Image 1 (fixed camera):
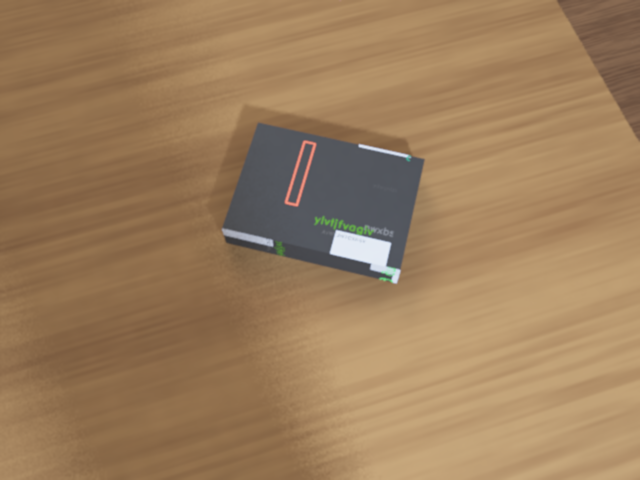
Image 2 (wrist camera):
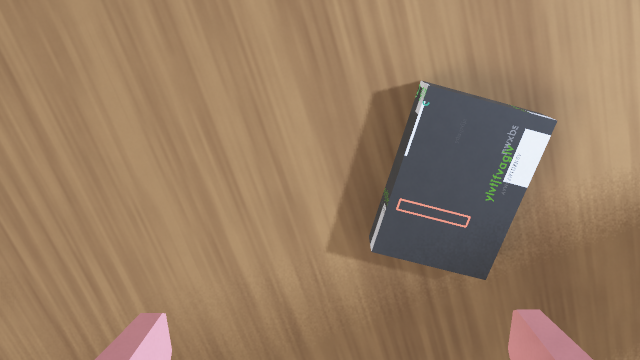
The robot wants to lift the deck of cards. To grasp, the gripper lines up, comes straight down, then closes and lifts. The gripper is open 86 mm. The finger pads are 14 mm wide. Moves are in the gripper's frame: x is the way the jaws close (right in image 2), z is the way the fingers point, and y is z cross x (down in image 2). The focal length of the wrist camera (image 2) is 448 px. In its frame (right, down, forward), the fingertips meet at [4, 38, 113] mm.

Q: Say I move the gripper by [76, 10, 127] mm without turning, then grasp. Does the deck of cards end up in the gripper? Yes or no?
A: No

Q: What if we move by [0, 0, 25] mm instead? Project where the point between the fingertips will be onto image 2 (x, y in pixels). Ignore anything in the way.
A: [336, 276]

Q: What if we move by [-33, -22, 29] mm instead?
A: [224, 207]

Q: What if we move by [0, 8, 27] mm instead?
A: [336, 296]

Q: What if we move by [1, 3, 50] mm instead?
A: [338, 248]

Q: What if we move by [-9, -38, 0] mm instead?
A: [292, 189]

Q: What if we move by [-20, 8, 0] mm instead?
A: [260, 358]
